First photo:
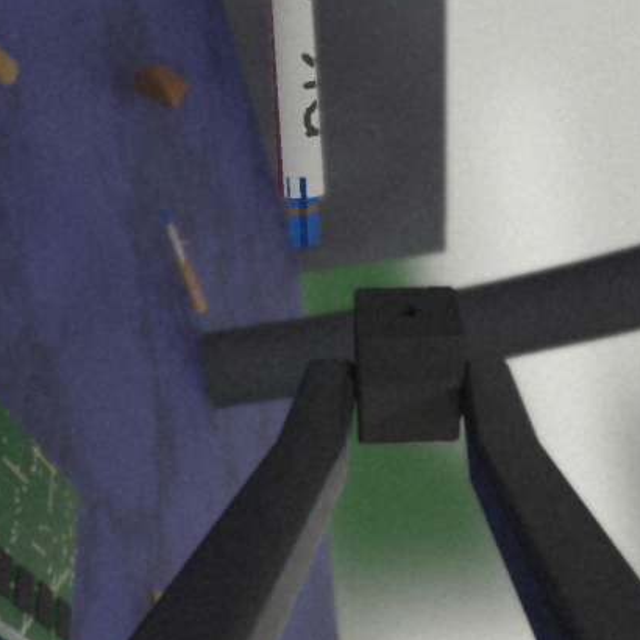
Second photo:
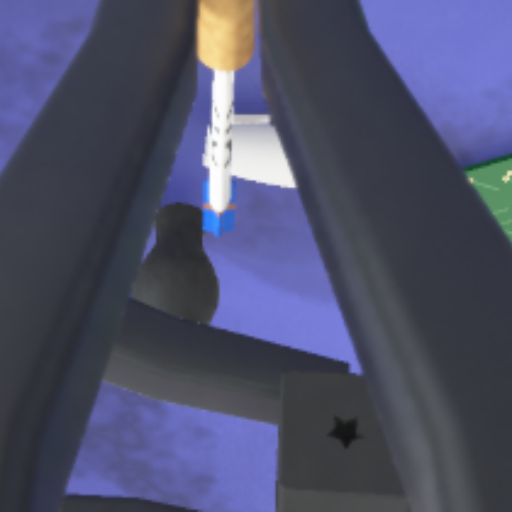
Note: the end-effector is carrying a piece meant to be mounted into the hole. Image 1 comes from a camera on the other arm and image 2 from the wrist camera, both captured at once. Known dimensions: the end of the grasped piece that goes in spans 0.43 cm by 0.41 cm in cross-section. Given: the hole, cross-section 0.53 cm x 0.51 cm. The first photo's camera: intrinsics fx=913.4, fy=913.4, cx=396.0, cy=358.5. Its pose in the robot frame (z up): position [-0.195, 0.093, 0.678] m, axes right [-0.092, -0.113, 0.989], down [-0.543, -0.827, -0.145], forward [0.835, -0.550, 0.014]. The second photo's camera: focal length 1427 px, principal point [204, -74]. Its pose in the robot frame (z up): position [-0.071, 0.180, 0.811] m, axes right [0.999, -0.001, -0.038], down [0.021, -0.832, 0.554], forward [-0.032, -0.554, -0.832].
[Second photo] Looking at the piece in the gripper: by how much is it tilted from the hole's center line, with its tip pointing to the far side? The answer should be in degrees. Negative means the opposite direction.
0
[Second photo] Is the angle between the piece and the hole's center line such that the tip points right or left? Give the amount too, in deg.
1 deg left
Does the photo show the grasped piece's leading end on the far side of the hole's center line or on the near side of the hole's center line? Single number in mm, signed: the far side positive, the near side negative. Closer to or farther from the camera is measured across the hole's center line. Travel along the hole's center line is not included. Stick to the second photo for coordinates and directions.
16
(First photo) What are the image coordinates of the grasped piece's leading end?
[303, 243]
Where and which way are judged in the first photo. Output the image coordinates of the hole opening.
[407, 310]
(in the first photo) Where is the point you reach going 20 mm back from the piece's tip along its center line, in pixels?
[295, 104]
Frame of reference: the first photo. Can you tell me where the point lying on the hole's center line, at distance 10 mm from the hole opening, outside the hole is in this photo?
[408, 259]
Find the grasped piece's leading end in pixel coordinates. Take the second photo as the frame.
[218, 226]
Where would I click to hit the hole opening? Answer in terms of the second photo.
[346, 431]
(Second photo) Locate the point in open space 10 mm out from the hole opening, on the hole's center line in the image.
[350, 392]
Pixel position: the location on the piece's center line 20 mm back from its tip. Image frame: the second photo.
[221, 130]
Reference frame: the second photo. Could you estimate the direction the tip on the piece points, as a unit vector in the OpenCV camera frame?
[-0.02, 0.76, 0.65]
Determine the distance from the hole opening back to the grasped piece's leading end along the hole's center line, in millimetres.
23
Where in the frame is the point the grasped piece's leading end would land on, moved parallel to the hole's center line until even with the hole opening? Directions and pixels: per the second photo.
[218, 320]
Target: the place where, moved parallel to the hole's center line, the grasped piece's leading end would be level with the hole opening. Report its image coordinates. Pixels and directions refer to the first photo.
[310, 373]
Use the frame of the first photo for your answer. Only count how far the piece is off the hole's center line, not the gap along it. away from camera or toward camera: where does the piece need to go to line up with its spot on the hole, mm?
away from camera, 19 mm
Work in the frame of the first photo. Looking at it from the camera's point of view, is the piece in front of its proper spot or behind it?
front
